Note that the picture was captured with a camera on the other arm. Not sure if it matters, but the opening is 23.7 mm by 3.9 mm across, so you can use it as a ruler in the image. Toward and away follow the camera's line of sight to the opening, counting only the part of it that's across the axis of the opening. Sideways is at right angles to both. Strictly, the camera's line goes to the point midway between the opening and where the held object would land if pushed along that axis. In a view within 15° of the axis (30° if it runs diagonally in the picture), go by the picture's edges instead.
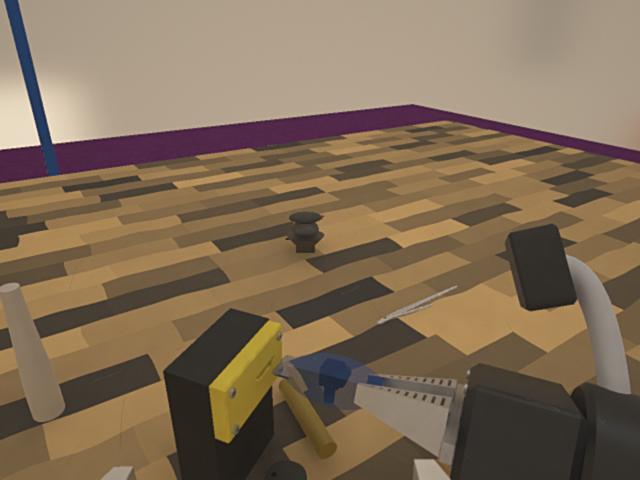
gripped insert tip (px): (278, 365)
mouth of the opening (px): (266, 368)
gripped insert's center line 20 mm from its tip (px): (309, 373)
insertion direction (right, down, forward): [-0.92, -0.18, 0.35]
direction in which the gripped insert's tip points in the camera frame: [-0.94, -0.16, 0.30]
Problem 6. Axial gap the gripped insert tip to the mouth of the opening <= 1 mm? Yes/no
no
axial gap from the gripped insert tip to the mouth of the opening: 5.4 mm
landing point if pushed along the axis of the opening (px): (270, 363)
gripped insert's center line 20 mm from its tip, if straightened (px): (308, 374)
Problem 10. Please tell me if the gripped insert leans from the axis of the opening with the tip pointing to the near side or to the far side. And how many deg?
2° to the near side
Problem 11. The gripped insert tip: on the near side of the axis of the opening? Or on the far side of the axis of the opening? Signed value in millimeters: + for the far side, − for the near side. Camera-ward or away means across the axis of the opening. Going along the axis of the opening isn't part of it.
4.0
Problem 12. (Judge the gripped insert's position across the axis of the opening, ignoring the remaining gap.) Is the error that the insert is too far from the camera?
Yes
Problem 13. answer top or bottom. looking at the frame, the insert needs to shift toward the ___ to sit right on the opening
bottom
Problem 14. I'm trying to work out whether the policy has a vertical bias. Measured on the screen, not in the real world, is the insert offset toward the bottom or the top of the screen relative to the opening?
Top
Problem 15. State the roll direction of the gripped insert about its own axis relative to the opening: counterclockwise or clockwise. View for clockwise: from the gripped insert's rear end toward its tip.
clockwise
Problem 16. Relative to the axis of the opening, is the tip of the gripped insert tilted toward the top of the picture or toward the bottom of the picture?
down
